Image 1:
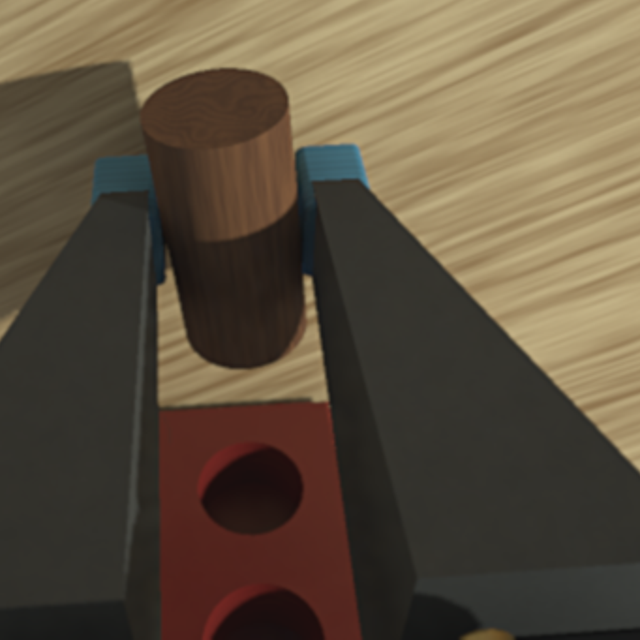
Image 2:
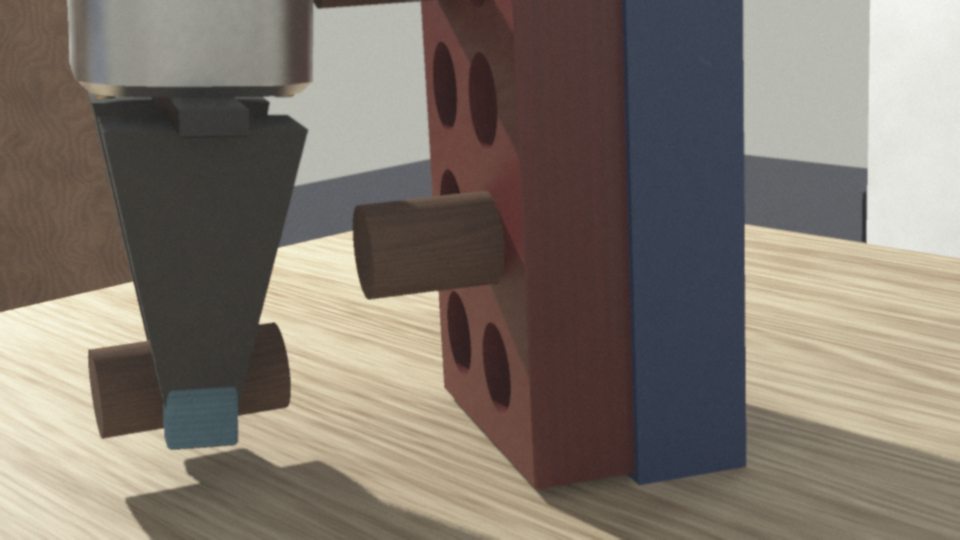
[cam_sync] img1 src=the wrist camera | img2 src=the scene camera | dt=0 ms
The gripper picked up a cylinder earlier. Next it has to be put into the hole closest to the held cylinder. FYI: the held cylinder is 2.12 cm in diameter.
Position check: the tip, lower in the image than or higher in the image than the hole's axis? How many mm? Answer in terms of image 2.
Lower, 1.7 mm
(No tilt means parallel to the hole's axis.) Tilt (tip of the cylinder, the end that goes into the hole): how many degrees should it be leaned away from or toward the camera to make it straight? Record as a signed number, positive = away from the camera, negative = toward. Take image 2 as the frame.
-5°
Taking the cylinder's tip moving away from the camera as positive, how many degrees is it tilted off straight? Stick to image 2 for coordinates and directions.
5°
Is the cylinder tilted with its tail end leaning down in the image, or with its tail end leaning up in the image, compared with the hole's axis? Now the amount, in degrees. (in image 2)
Down, 1°
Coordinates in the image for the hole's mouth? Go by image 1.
(250, 486)
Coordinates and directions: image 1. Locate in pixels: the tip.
(245, 322)
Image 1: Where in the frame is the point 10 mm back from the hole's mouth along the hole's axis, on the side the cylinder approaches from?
(250, 456)
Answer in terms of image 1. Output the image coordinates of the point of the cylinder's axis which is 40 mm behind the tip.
(217, 129)
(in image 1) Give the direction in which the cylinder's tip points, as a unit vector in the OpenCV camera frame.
[0.11, 0.79, 0.61]
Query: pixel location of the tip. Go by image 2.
(279, 364)
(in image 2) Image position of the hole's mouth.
(458, 333)
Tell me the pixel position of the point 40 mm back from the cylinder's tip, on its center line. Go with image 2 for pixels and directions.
(112, 391)
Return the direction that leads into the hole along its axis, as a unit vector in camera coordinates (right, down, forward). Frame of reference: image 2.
[0.95, -0.12, 0.27]
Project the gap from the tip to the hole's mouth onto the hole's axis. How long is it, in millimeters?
45.6 mm
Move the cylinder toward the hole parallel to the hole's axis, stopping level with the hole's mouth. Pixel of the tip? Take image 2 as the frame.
(459, 340)
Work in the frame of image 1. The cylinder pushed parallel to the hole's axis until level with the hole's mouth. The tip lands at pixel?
(250, 478)
